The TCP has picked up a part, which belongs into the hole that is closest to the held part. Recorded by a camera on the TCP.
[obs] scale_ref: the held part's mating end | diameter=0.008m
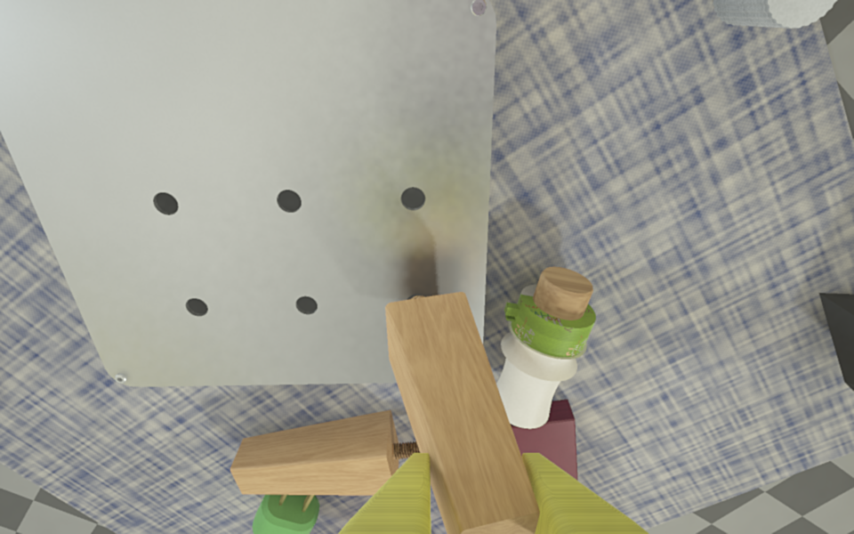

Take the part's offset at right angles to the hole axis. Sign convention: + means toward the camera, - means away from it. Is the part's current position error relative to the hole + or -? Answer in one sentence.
The error is +.

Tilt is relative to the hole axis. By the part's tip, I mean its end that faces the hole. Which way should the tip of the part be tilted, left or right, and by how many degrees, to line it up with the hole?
Right, 13 degrees

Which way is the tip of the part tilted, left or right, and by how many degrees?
Left, 13 degrees

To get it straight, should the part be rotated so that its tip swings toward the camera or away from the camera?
Away from the camera

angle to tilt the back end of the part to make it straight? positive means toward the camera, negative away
+6°

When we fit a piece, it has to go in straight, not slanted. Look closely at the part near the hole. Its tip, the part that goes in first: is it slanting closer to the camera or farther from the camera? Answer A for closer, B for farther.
A
